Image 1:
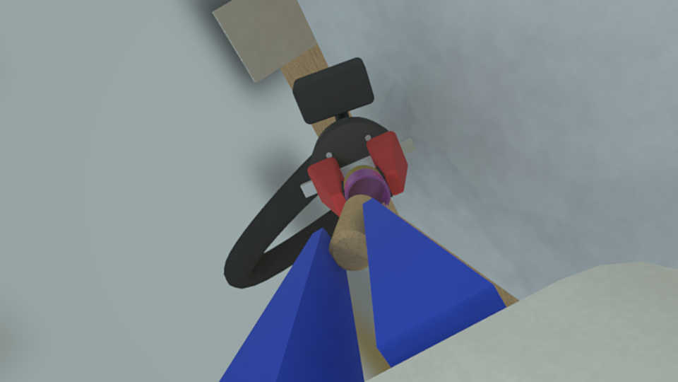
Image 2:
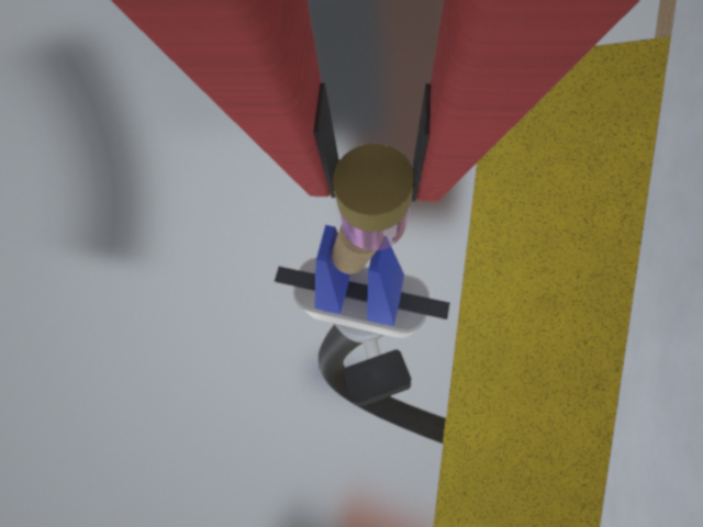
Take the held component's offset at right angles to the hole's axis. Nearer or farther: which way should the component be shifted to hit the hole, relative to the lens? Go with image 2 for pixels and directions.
Nearer

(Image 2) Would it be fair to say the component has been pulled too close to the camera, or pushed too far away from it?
pushed

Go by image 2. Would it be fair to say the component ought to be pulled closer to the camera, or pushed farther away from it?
pulled

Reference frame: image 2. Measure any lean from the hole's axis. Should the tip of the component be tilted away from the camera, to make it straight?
Yes

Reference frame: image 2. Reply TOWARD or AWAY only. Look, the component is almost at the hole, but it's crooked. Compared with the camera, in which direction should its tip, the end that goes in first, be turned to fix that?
AWAY

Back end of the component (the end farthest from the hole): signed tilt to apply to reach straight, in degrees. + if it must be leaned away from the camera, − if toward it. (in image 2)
-4°

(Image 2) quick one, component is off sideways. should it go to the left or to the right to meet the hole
to the right

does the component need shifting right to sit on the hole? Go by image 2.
yes

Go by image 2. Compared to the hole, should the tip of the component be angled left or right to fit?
Left.
